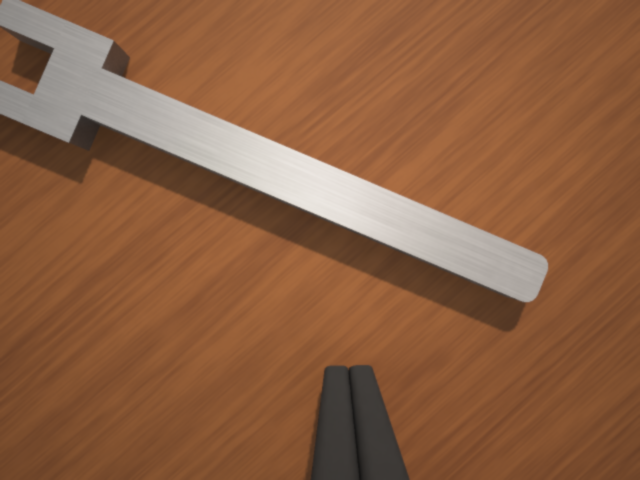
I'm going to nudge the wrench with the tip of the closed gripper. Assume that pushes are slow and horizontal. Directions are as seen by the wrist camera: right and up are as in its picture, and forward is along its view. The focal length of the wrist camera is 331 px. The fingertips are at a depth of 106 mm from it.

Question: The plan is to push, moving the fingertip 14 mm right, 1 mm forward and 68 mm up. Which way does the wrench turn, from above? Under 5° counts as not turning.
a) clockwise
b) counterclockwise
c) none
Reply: b

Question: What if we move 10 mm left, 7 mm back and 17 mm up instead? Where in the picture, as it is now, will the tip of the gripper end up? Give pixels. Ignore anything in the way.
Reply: (315, 334)

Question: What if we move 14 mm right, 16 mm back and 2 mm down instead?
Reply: (402, 409)
